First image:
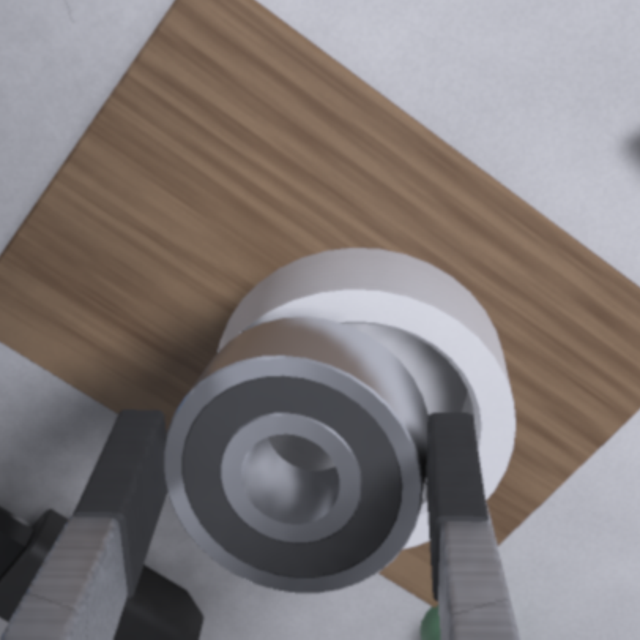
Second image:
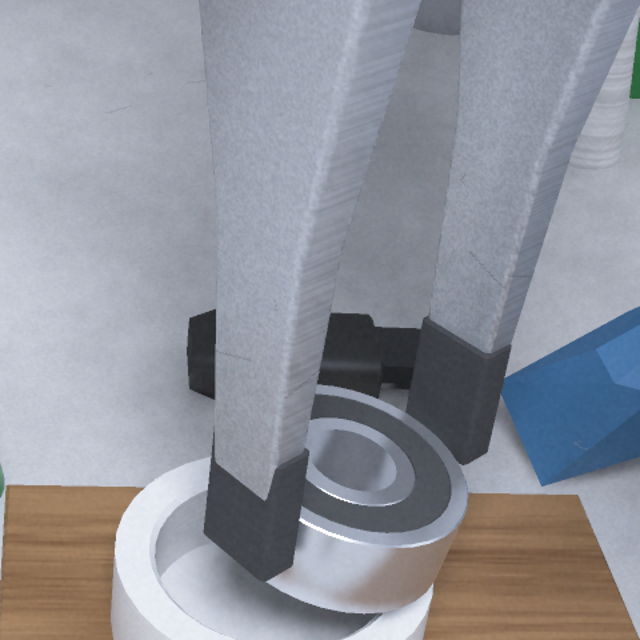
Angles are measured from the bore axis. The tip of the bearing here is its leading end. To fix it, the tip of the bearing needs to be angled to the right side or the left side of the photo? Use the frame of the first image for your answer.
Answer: It needs to be angled to the left side.

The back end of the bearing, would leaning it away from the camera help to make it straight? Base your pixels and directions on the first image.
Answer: Yes

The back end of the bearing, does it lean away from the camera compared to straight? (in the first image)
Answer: No

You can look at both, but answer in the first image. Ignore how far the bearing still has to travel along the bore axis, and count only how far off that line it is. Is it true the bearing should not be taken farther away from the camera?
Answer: No

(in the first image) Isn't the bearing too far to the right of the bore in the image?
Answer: No
